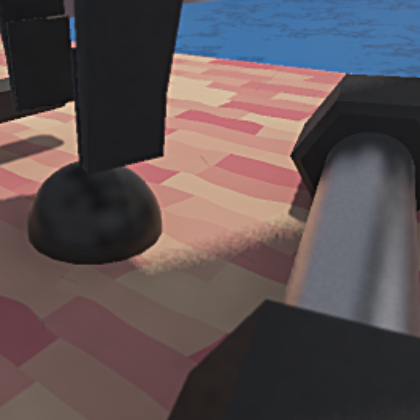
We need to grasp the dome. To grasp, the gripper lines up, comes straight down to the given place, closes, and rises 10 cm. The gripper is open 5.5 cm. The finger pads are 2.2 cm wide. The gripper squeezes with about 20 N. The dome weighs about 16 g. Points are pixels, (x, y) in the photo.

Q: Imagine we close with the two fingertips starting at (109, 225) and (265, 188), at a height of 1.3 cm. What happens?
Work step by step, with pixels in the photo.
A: Way in: a finger hits the dome at (93, 189).
Answer: A finger hits the dome on the way in.
